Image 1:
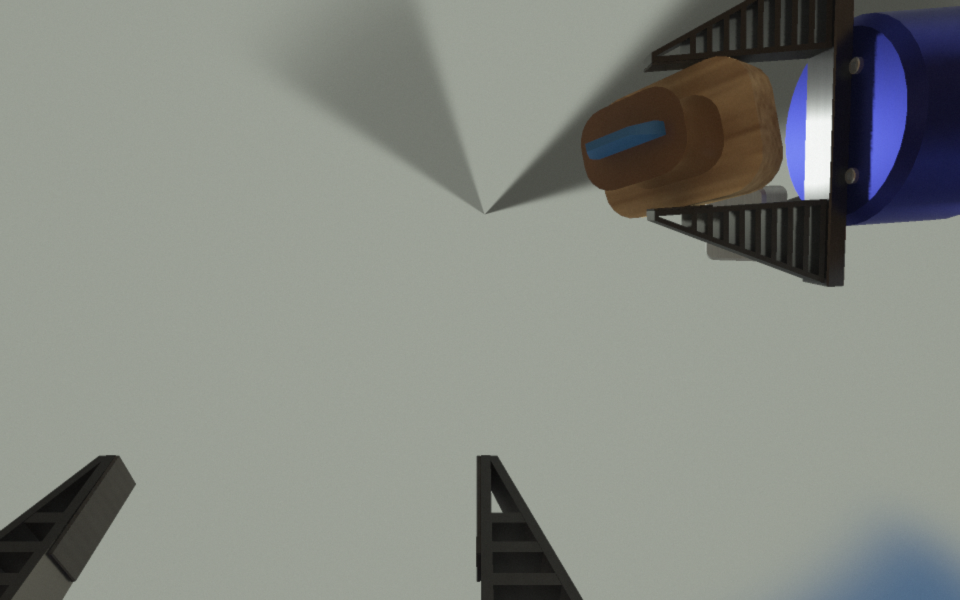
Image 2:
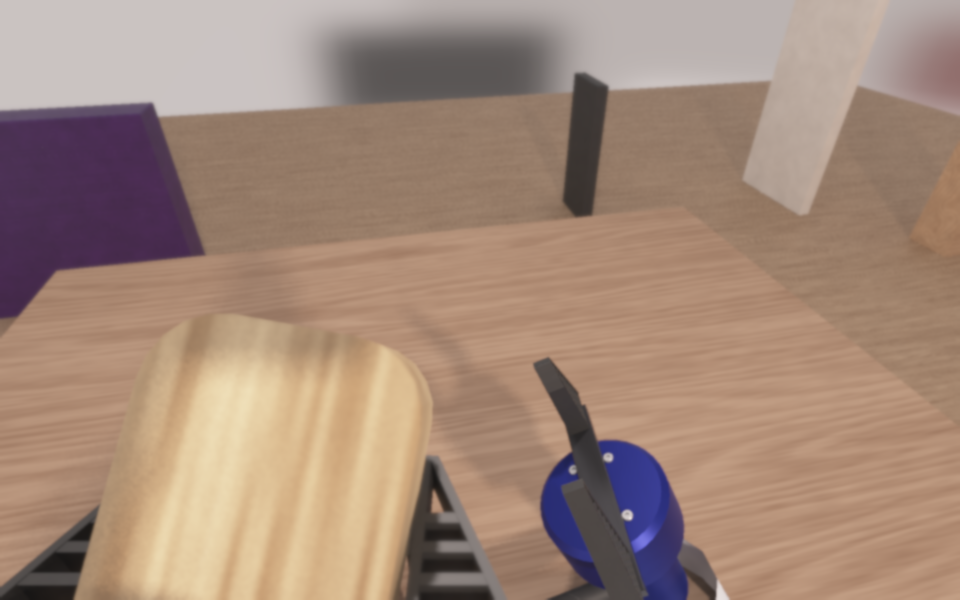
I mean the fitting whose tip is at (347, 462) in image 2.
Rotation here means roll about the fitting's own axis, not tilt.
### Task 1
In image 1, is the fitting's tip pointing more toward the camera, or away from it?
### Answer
toward
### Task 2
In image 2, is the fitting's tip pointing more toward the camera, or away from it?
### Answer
away
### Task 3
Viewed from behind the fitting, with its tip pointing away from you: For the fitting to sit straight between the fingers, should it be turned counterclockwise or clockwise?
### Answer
counterclockwise
